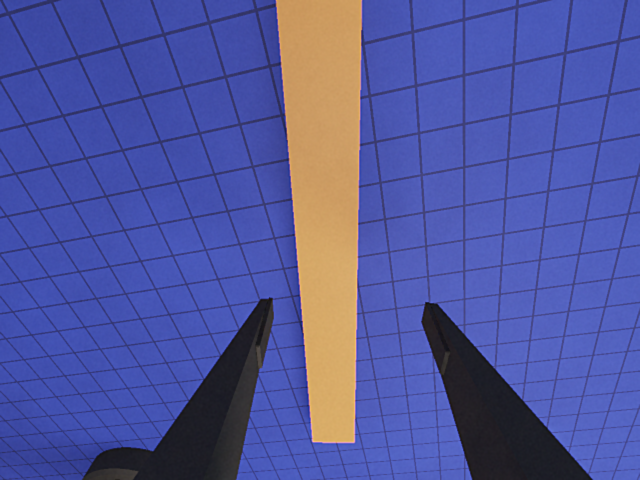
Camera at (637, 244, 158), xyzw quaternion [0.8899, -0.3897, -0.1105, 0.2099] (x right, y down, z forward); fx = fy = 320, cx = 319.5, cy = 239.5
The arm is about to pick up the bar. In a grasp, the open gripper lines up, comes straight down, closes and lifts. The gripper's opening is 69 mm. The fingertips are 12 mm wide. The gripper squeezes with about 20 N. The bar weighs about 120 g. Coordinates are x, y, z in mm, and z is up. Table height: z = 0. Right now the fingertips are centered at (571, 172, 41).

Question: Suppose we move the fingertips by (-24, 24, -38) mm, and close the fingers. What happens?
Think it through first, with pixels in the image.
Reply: Open fingertips: (226, 265) and (346, 268)
Their height above the table: 3 mm
Way in: a finger hits the bar at (348, 271).
Answer: A finger hits the bar on the way in.

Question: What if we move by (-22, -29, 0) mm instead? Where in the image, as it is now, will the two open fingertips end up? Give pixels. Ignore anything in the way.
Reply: (290, 362) and (425, 367)

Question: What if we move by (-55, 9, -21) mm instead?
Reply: (208, 329) and (327, 333)

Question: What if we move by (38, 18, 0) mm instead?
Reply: (297, 229) and (468, 233)

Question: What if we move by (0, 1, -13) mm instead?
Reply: (276, 289) and (414, 292)
